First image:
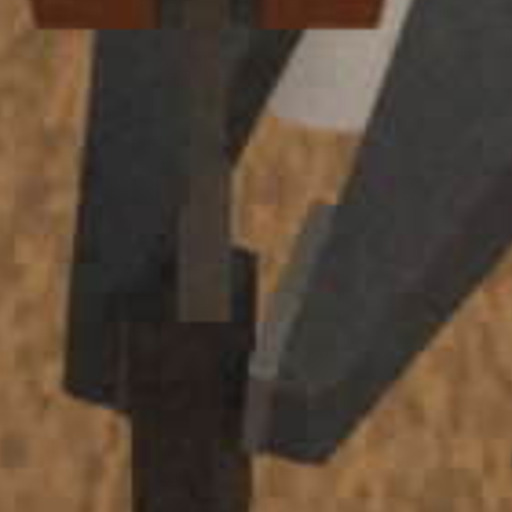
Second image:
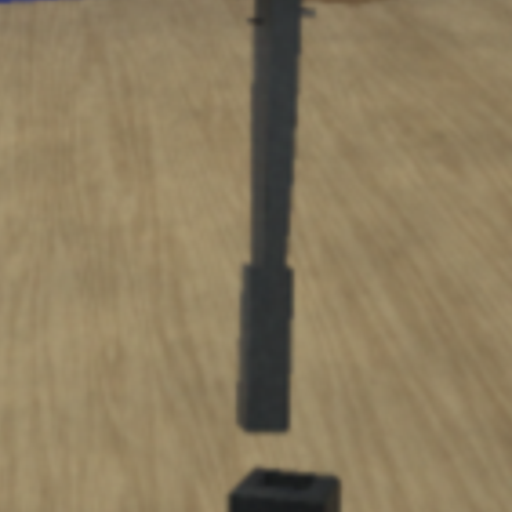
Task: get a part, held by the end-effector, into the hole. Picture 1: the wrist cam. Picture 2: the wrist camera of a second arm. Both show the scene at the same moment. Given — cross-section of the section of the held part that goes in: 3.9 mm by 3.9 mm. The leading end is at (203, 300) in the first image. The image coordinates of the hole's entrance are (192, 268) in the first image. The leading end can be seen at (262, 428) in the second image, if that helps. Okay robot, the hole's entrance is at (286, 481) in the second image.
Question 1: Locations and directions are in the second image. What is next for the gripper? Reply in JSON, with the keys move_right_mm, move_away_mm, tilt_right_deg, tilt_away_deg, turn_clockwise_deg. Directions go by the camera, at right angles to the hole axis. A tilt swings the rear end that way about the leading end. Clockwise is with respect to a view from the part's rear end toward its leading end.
{"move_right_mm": 2.2, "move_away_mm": -5.0, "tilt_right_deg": 0, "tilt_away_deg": 0, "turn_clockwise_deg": 27}

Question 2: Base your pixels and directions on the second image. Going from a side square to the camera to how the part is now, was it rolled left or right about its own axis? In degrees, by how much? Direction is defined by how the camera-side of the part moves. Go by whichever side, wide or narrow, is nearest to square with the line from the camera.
Unclear from this view: somewhere between 3 deg left and 34 deg right. A closer look or another angle would help.
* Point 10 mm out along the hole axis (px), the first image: (192, 182)
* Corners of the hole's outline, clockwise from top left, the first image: (180, 238), (230, 258), (204, 299), (153, 278)
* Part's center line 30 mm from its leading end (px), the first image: (206, 13)
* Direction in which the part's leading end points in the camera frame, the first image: [-0.01, 0.77, 0.63]
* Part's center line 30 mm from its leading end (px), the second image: (275, 72)
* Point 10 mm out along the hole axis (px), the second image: (291, 352)
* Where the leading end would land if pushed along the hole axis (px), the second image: (260, 464)
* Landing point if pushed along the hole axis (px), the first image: (203, 324)

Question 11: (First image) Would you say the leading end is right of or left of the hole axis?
Right

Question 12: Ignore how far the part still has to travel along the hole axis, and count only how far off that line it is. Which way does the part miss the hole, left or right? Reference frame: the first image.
right
